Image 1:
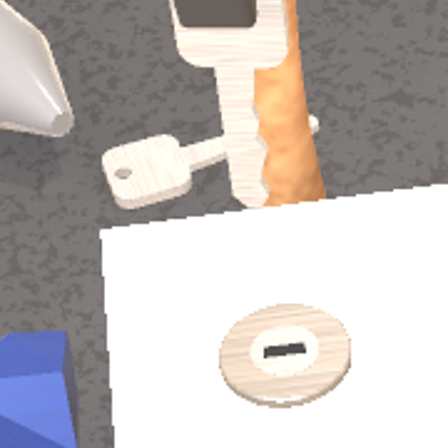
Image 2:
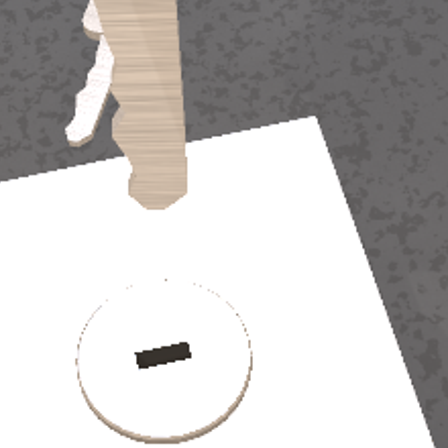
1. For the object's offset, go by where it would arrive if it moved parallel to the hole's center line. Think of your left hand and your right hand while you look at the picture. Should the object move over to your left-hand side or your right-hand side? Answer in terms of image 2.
It should move over to the left-hand side.
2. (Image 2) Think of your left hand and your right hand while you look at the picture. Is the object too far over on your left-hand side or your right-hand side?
It's too far over on the right-hand side.
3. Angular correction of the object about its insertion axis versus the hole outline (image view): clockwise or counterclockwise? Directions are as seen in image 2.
counterclockwise
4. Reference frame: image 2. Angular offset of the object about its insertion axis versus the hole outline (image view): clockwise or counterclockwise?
clockwise
